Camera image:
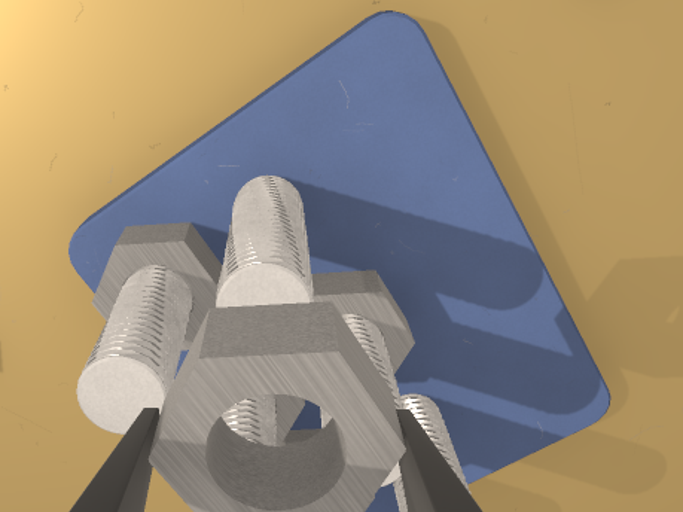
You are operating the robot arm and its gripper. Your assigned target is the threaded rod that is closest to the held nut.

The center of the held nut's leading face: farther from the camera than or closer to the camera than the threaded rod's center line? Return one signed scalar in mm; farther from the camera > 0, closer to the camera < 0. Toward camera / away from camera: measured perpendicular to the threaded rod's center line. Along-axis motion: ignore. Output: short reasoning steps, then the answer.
Leading end at (276, 394), threaded rod at (264, 310)
Gap along the axis ≈ 35.9 mm
Pushed straight on, it lands at (276, 318)
Its miss has a component of 8.3 px farther from the camera
Scale that way ≈ 3.87 px/mm
Offset = 8.3 / 3.87 = 2.1 mm
Answer: 2.1
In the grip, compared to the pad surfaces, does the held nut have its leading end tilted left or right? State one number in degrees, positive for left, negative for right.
0
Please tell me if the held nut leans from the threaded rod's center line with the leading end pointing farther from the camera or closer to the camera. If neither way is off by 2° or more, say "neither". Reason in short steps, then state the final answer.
Leading end at (276, 394)
20 mm back along its center line: (275, 453)
If it were straight, that would be at (276, 453)
The difference has a component of 0.1 px farther from the camera
At about 4.82 px/mm, that's 0.1 / 4.82 = 0.0 mm
Its tail end leans asin(0.0 / 20) = 0° that way
Answer: neither
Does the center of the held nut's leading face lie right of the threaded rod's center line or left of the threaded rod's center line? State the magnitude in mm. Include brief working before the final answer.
Leading end at (276, 394), threaded rod at (264, 310)
Gap along the axis ≈ 35.9 mm
Pushed straight on, it lands at (276, 318)
Its miss has a component of 12.3 px right
Scale that way ≈ 4.22 px/mm
Offset = 12.3 / 4.22 = 2.9 mm
Answer: right, 2.9 mm
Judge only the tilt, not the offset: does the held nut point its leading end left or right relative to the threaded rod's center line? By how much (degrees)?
0°
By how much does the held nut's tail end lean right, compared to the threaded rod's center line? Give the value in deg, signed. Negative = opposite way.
0
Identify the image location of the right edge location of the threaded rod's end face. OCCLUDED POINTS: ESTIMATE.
(310, 311)
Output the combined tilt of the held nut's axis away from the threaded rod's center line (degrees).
0°
